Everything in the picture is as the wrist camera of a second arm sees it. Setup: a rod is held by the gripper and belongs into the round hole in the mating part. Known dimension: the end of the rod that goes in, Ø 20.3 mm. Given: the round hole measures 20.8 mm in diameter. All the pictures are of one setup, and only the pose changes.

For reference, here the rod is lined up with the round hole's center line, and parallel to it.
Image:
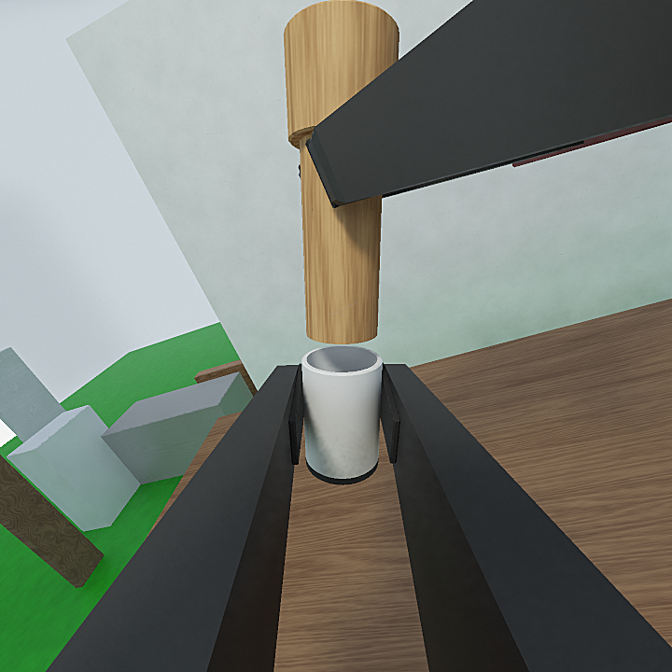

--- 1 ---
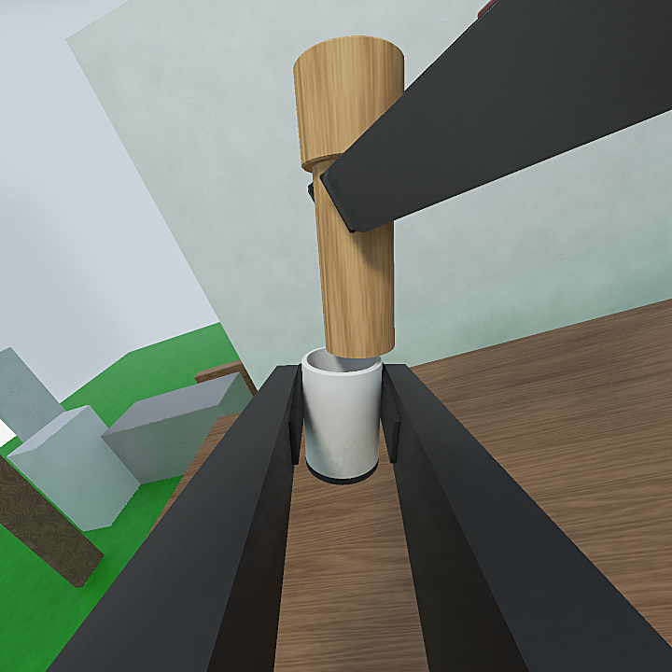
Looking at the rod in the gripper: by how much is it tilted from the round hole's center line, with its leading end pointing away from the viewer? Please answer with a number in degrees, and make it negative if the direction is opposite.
1
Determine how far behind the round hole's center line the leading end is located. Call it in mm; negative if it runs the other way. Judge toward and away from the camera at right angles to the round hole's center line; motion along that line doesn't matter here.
2.3
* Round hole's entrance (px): (341,358)
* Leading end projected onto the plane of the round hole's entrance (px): (359,355)

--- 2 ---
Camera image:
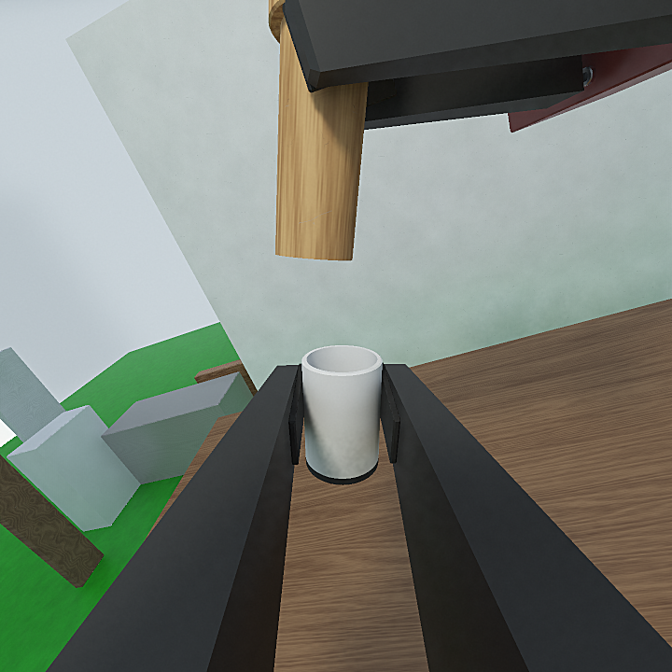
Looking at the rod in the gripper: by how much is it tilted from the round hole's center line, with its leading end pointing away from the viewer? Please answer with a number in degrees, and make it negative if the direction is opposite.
-1
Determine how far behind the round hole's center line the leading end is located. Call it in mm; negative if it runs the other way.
-0.7
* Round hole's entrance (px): (341,358)
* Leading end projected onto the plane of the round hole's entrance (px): (316,359)

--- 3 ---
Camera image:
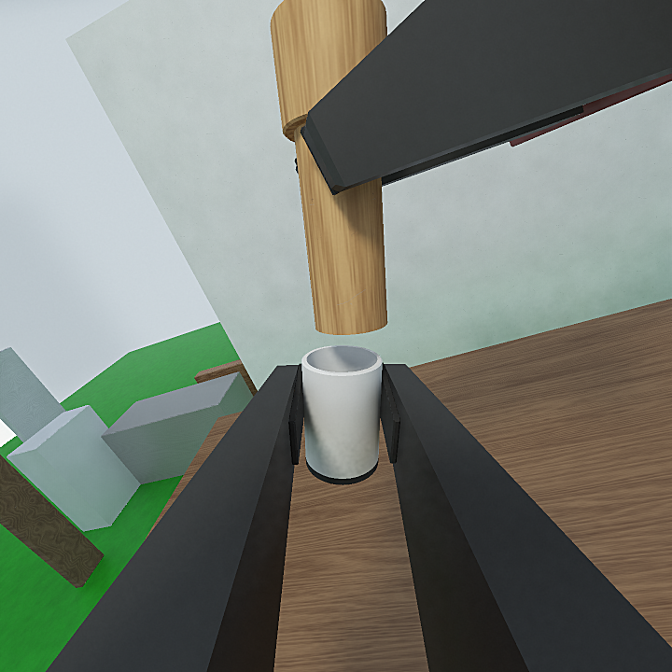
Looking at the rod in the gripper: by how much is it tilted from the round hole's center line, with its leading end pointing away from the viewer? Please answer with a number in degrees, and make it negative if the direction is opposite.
-1
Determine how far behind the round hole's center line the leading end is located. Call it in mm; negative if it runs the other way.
-0.6
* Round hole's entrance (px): (341,358)
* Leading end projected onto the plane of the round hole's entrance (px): (350,358)

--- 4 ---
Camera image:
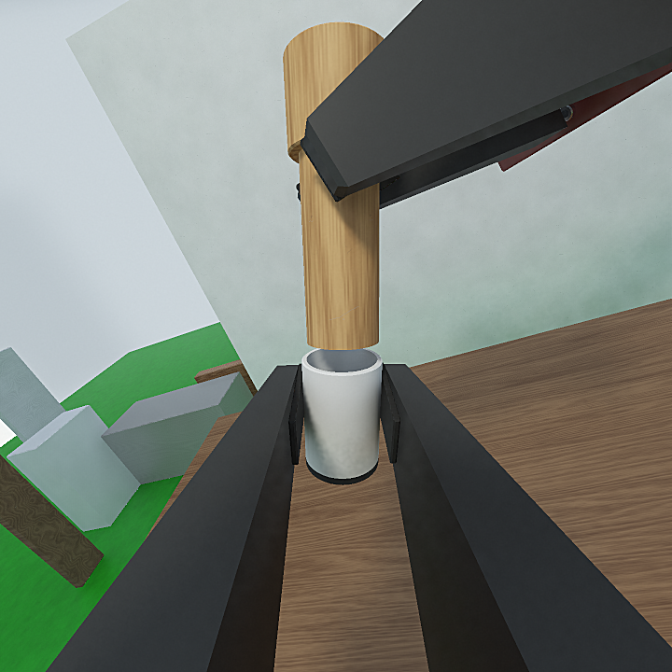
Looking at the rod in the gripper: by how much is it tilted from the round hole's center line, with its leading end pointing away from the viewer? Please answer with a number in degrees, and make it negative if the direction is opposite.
-5
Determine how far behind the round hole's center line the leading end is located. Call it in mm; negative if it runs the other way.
-1.7
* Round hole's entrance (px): (341,358)
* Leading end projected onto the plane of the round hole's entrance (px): (342,360)

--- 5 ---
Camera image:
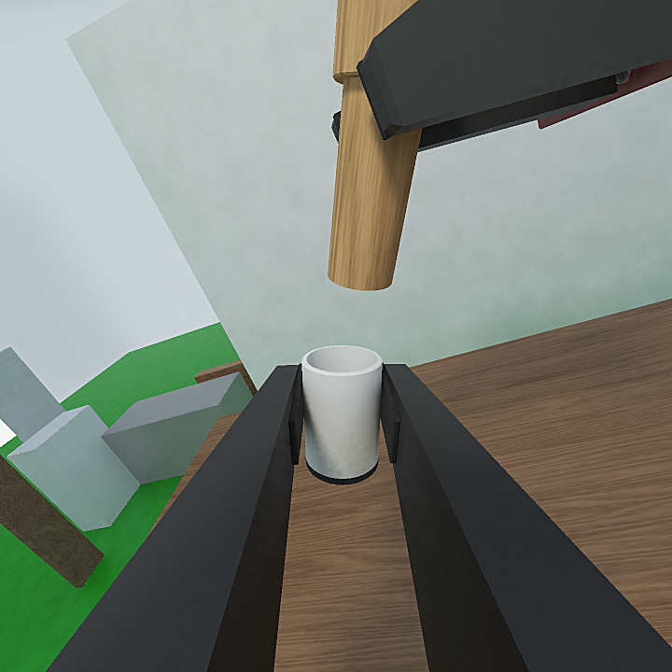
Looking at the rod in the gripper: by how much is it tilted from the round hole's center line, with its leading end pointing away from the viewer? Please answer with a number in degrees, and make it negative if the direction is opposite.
14
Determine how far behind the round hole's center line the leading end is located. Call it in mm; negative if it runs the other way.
13.8
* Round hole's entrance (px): (341,358)
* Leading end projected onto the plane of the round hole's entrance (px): (358,343)

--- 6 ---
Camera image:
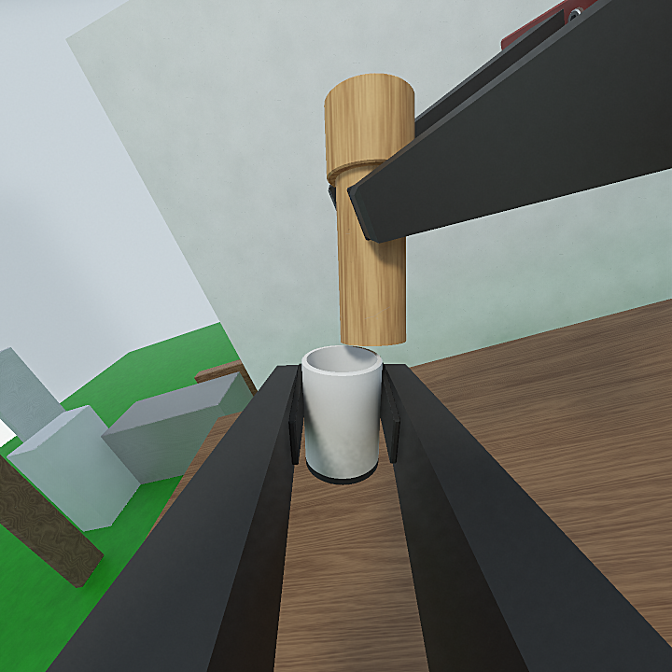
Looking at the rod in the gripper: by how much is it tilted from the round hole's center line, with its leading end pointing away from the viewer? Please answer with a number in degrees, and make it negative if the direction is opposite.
-10
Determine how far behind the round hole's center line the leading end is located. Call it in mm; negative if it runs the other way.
8.0
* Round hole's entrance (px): (341,358)
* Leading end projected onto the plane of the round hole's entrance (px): (372,349)

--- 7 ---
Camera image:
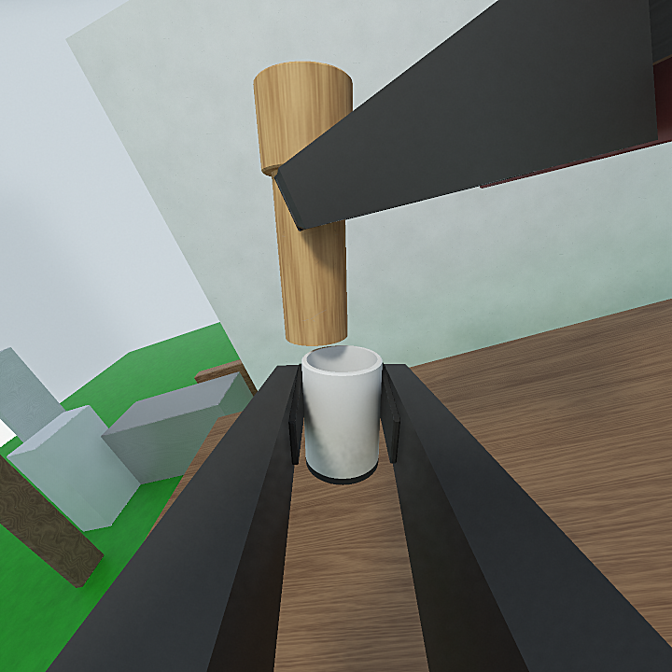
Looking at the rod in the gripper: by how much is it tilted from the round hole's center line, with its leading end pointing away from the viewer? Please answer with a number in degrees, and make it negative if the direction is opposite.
1
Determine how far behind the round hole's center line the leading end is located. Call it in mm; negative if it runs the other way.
12.5
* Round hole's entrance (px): (341,358)
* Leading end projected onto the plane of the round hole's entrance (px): (317,344)
